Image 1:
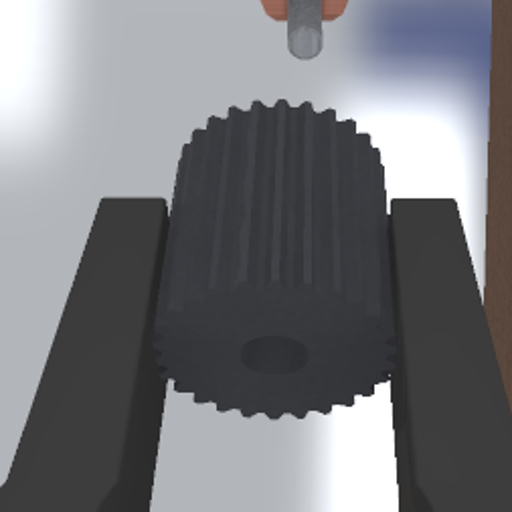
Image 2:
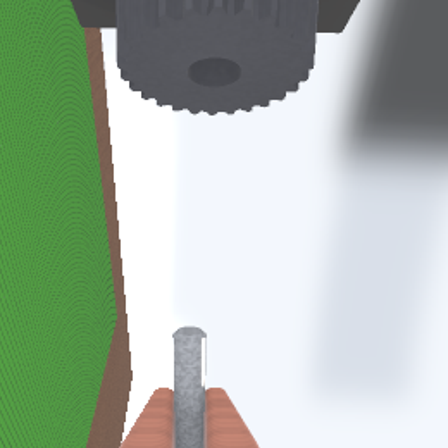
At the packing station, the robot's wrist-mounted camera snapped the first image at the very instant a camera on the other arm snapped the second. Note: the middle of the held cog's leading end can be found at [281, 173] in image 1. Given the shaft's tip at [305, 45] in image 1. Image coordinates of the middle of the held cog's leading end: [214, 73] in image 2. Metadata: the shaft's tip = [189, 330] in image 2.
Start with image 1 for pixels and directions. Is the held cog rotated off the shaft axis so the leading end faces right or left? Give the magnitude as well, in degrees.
0.7° right

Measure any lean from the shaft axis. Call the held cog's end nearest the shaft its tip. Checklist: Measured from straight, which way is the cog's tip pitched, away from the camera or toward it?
The tip is pitched 17.4° toward the camera.

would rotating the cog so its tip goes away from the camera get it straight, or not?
yes

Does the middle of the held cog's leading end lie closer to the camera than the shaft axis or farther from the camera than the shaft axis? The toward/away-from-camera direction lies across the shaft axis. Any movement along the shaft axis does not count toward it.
Farther

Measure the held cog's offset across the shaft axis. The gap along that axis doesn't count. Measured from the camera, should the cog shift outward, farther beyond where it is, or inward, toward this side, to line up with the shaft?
Inward
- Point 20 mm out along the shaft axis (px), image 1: [306, 106]
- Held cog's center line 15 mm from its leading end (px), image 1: [276, 286]
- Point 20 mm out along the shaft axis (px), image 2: [189, 191]
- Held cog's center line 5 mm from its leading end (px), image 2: [215, 24]
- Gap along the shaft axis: 32.8 mm
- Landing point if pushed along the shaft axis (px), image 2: [208, 326]
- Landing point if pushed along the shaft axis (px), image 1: [285, 57]

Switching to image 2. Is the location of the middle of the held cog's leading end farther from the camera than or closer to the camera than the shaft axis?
Farther
